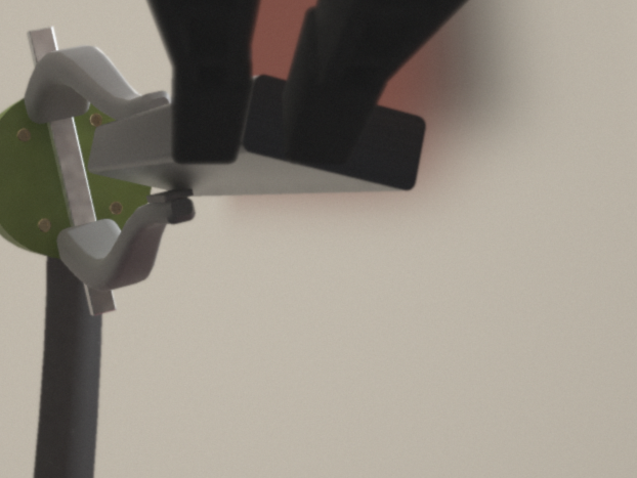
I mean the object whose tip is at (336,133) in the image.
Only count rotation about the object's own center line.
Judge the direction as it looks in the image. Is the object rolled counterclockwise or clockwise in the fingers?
clockwise

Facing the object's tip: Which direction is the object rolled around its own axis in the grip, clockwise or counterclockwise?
clockwise

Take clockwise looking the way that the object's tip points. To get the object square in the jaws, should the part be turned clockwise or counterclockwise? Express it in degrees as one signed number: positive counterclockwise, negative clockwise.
-25
